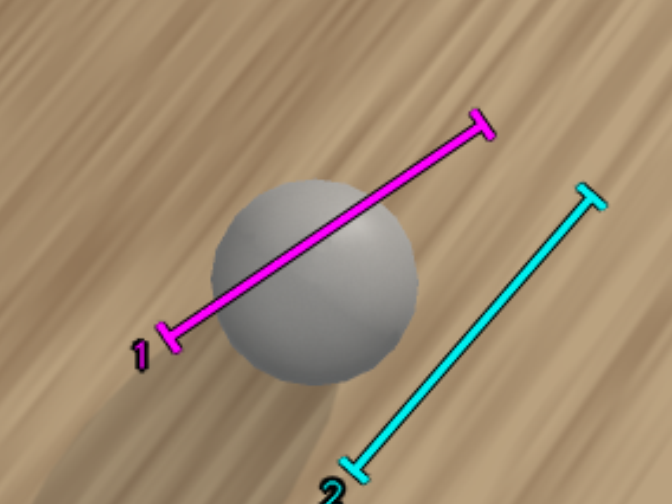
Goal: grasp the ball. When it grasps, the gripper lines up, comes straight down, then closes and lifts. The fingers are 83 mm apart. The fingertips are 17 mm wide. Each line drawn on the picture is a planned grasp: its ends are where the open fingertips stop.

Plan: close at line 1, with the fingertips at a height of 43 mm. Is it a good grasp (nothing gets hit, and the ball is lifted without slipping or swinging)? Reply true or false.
false
